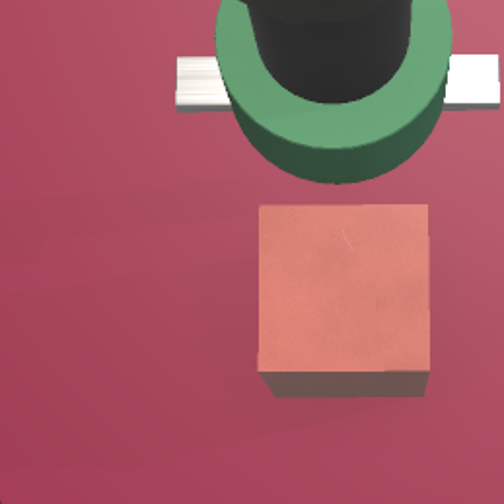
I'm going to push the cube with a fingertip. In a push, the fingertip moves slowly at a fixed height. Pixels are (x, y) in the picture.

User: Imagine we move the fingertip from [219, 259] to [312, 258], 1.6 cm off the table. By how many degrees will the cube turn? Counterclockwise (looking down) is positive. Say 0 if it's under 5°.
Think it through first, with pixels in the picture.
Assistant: In the picture, it goes mostly right.
The center of mass is at [346, 307]. Projected to the push's height, it's at [348, 316].
The push's line passes above the center of mass.
Pushing right, above the center of mass, turns it clockwise.
Answer: -22
